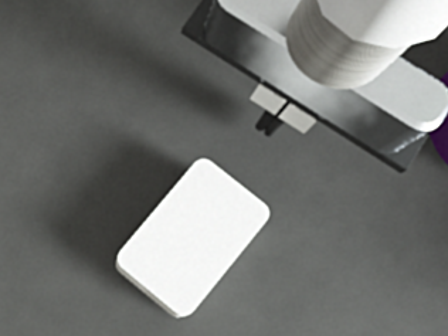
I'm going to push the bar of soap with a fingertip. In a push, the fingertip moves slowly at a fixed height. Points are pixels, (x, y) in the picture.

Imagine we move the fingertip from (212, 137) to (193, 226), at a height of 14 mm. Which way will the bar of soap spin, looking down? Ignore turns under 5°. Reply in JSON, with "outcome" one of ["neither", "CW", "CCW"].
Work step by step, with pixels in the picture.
In the picture, it goes mostly down.
The center of mass is at (190, 239).
The push's line passes through the center of mass.
Pushing down, through the center of mass, slides it with almost no turn.
Answer: {"outcome": "neither"}
